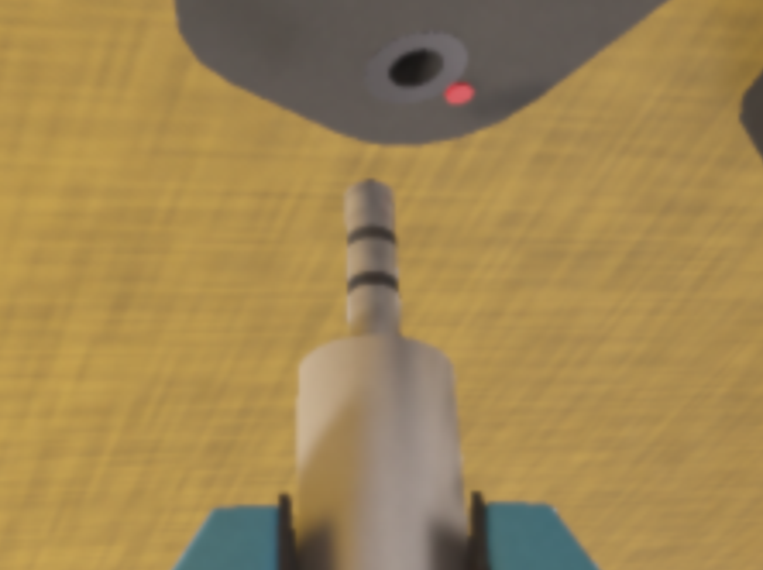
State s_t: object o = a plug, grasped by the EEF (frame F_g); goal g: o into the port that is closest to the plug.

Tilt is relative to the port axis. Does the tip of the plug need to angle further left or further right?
Further left
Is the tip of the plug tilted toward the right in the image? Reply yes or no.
yes
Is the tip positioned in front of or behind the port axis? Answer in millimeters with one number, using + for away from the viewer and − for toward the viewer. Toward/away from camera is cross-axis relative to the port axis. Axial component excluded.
4.2
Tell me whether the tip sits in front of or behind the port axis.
behind
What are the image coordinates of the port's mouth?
(416, 68)
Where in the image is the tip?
(369, 188)
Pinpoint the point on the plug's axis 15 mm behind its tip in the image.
(376, 388)
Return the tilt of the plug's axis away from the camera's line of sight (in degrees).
56
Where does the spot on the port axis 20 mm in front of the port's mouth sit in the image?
(501, 309)
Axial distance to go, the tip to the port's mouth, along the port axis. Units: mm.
6.0 mm
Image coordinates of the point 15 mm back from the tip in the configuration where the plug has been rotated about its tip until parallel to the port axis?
(424, 382)
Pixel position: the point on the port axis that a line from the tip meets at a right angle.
(438, 131)
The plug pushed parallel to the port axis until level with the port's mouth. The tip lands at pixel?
(351, 124)
